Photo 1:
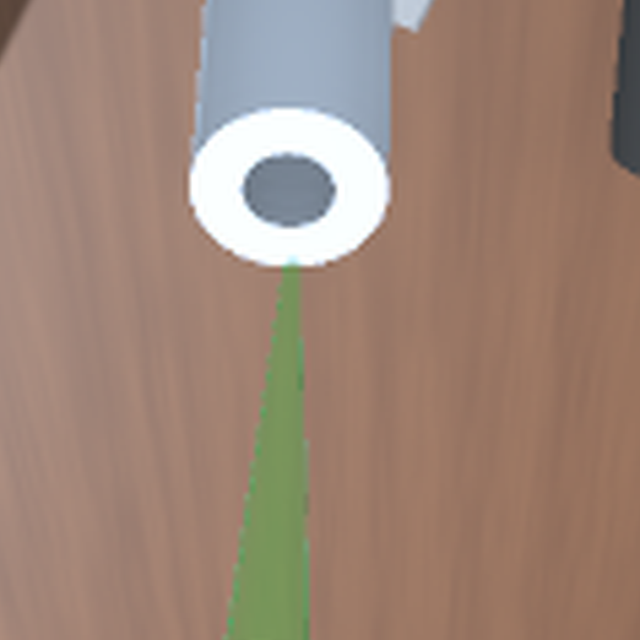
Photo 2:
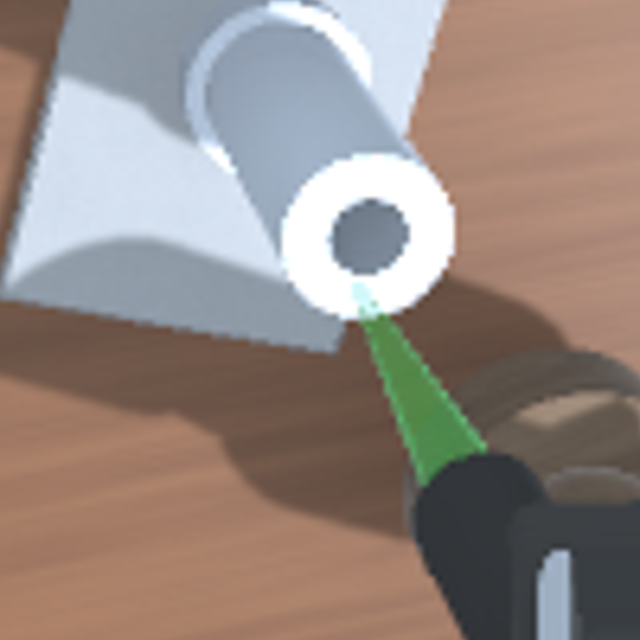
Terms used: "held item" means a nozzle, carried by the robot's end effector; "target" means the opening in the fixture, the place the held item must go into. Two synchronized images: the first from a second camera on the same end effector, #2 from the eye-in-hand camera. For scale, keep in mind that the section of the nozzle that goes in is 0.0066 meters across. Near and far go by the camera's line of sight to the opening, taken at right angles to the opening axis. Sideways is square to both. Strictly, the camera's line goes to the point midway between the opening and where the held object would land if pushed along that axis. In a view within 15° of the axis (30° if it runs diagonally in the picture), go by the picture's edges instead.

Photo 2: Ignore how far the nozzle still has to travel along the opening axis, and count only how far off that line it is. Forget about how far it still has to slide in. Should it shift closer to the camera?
No
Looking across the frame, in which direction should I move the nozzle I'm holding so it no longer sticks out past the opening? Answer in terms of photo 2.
To the right.
